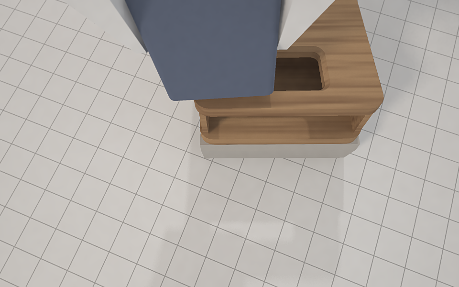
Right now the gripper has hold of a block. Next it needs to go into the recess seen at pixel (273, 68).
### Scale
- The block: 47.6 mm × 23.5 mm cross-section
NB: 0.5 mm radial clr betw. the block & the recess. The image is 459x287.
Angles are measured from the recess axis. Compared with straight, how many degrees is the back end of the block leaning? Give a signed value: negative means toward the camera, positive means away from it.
-2°
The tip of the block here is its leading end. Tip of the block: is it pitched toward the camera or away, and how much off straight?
Away, 2°
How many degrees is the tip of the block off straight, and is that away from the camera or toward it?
2°, away from the camera
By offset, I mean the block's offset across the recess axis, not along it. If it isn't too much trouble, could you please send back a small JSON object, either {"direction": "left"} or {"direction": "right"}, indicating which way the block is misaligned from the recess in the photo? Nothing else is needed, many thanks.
{"direction": "left"}
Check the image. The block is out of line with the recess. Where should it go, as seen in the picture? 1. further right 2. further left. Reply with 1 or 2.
1
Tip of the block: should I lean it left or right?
Left.
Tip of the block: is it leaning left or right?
Right.
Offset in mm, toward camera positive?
11 mm
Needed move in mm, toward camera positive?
-11 mm
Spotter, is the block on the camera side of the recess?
Yes
